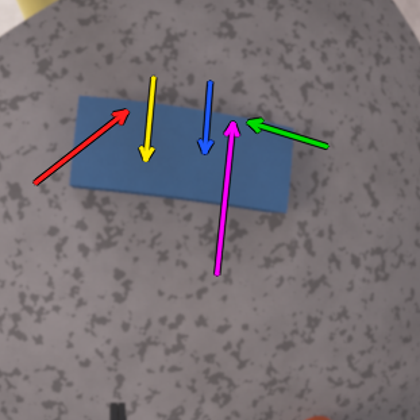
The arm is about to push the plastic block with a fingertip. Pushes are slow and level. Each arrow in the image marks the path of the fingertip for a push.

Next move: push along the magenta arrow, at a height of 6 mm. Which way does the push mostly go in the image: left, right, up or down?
up

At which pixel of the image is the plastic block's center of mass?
(182, 155)

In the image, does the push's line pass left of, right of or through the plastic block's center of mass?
Right of it

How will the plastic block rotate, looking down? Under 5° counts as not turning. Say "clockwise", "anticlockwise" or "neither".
anticlockwise
